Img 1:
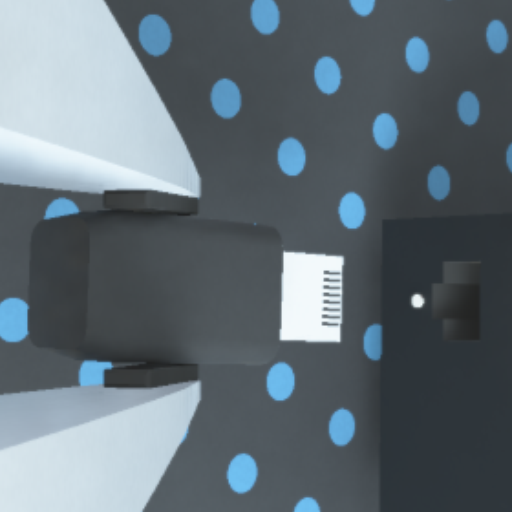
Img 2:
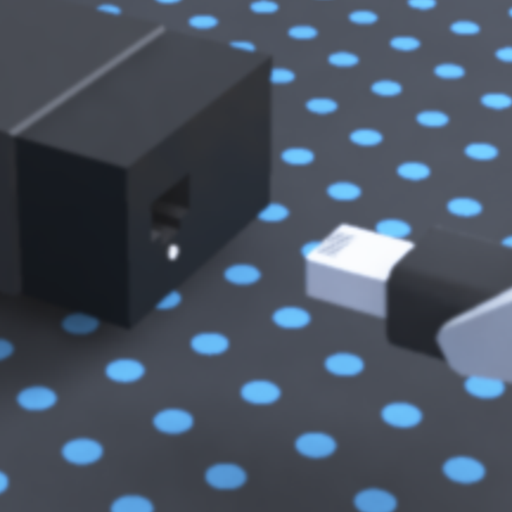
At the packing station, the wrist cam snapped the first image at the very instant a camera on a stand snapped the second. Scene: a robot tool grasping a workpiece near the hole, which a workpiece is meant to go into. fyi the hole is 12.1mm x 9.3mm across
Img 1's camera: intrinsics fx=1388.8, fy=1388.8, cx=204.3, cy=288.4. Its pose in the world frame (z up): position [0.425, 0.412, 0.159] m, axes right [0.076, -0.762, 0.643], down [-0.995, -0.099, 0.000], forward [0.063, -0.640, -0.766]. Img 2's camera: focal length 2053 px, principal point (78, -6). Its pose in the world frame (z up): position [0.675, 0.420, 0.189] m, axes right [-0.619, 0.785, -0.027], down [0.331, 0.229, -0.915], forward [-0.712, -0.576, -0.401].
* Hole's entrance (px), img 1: (461, 301)
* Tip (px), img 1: (324, 299)
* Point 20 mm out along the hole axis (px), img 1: (370, 300)
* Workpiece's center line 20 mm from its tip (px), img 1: (219, 292)
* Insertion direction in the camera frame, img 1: [0.77, 0.01, 0.64]
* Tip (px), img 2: (323, 259)
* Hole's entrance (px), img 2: (170, 206)
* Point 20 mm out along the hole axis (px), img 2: (279, 239)
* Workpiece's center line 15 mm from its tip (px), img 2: (410, 284)
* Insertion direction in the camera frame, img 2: [-0.83, -0.20, 0.51]
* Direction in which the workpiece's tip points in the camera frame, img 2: [-0.82, -0.18, 0.55]
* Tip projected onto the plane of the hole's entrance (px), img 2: (170, 213)
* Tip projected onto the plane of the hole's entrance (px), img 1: (454, 301)
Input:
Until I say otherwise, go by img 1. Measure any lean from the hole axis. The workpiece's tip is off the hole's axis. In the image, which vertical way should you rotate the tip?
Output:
Up
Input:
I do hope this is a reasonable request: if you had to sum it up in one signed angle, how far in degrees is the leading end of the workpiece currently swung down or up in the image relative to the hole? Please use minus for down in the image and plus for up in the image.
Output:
-2°
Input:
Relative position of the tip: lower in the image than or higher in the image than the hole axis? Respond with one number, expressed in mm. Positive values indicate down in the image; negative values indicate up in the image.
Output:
0.0
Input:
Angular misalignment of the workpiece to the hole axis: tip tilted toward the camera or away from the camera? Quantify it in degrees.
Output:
2° away
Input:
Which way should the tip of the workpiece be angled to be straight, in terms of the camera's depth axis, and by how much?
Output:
Toward the camera, 2°
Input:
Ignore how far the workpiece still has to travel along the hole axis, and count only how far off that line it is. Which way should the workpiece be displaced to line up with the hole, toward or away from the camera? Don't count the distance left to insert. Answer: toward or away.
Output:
toward
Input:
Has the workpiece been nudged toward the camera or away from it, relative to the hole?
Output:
Away from it
